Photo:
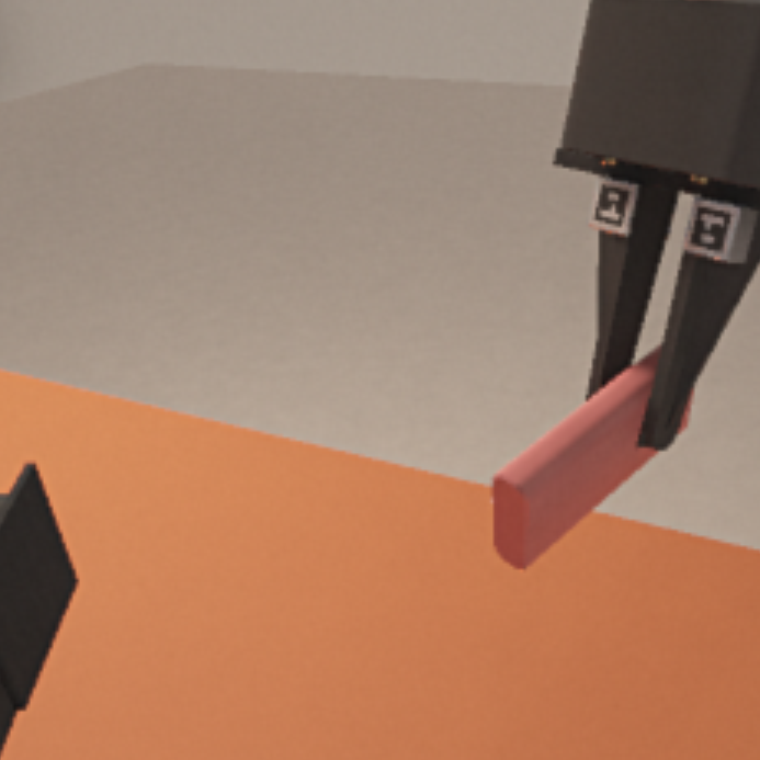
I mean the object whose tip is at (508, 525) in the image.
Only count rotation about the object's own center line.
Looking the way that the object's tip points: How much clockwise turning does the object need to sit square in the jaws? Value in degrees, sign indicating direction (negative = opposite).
11
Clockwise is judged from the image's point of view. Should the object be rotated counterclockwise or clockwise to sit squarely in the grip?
counterclockwise
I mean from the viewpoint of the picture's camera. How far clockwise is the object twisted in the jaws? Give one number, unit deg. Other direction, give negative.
11
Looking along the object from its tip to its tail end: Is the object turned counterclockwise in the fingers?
no
